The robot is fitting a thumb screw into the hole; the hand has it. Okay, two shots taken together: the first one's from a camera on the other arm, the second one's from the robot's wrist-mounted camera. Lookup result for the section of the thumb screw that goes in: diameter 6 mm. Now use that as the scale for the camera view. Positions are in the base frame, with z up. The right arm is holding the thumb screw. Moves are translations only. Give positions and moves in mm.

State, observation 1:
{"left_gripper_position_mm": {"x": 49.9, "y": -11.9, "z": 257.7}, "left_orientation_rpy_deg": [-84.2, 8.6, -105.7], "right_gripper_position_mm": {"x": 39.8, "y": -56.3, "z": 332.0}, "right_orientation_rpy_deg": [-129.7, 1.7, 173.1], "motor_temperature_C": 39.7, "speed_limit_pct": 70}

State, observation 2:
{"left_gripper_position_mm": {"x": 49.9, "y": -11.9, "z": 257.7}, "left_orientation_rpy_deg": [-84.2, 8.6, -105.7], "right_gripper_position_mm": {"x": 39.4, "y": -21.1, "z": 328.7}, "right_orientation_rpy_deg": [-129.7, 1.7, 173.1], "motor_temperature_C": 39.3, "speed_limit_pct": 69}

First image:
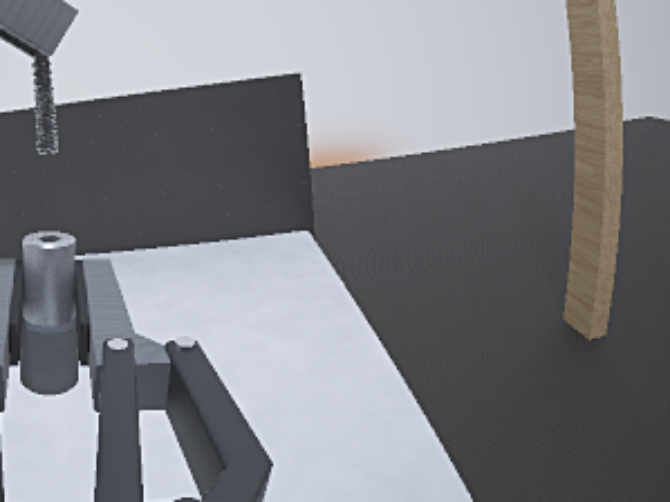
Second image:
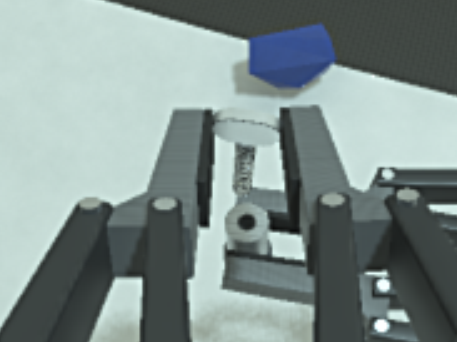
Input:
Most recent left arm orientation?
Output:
[-84.2, 8.6, -105.7]

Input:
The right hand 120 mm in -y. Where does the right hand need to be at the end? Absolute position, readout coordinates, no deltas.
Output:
{"x": 39.4, "y": -141.1, "z": 328.7}

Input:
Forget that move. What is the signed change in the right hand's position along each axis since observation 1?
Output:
{"x": -0.4, "y": 35.2, "z": -3.3}
